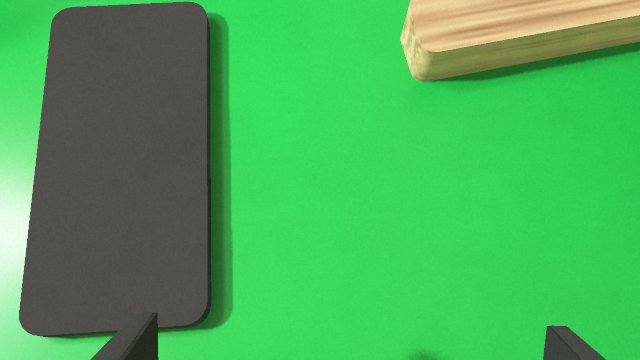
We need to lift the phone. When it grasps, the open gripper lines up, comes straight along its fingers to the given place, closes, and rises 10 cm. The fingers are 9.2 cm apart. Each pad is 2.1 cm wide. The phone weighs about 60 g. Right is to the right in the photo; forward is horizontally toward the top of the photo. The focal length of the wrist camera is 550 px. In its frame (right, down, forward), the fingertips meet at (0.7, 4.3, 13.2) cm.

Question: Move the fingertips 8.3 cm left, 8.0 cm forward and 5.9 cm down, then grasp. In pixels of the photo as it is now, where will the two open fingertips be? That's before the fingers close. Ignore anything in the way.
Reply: (1, 142) and (239, 150)

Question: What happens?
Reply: It's held firmly, and lifts cleanly.

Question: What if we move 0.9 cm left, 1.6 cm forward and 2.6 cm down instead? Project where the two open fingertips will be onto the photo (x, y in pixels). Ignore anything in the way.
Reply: (156, 299) and (468, 309)

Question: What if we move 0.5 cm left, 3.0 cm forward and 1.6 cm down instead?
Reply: (165, 245) and (487, 256)

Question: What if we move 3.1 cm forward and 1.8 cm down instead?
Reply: (185, 242) and (501, 253)
